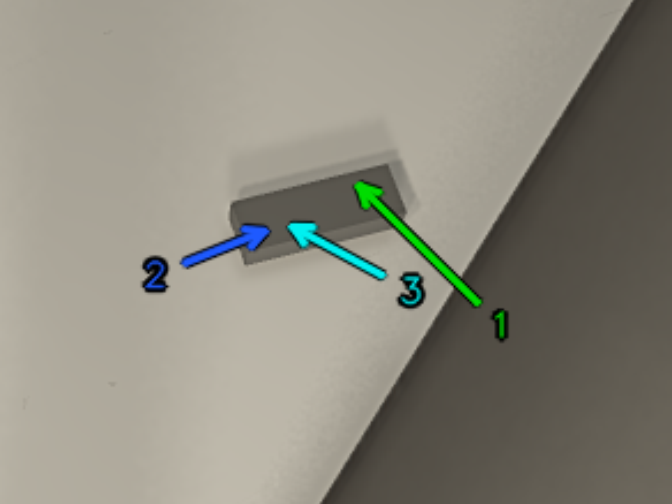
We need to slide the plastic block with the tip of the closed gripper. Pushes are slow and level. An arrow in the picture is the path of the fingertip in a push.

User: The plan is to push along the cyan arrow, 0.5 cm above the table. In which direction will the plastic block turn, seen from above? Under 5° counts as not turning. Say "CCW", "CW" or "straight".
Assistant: CW
